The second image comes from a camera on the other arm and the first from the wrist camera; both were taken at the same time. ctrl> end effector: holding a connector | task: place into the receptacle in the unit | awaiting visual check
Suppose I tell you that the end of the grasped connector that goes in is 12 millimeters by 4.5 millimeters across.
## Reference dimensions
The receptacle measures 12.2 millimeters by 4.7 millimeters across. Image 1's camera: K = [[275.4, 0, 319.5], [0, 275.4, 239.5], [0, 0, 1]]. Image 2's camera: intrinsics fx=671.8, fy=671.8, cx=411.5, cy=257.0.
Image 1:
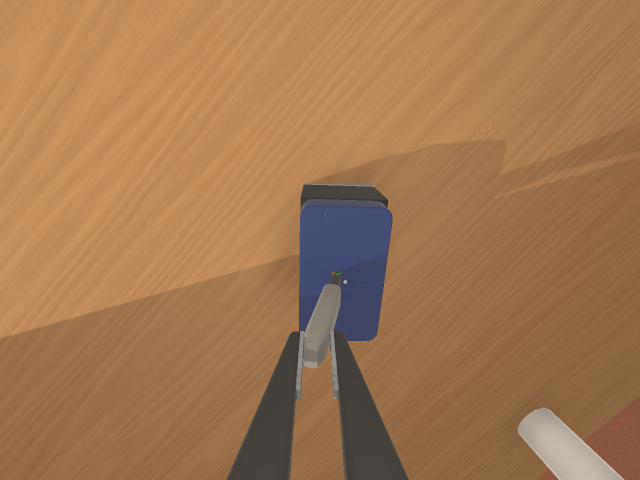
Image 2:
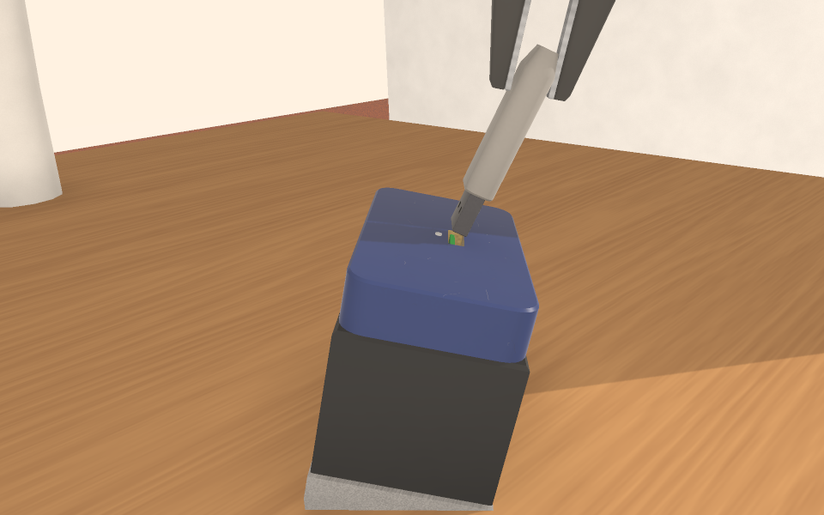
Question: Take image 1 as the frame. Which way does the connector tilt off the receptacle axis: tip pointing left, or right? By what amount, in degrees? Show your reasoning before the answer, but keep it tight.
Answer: Tip at (336, 284)
50 mm back along its center line: (313, 351)
If it were straight, that would be at (345, 353)
The difference has a component of 31.9 px left
At about 2.7 px/mm, that's 31.9 / 2.7 = 11.8 mm
Its back end leans asin(11.8 / 50) = 14° that way, so its tip points right
=> right, 14°
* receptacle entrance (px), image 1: (335, 281)
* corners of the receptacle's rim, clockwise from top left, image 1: (332, 271), (340, 271), (339, 291), (331, 290)
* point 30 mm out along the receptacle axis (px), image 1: (340, 314)
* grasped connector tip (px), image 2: (458, 227)
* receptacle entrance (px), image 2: (456, 237)
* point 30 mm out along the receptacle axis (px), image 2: (478, 136)
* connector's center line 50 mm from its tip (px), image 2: (540, 63)
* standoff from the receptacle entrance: 3.2 mm
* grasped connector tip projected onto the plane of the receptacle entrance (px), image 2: (456, 237)
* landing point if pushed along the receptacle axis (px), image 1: (335, 281)
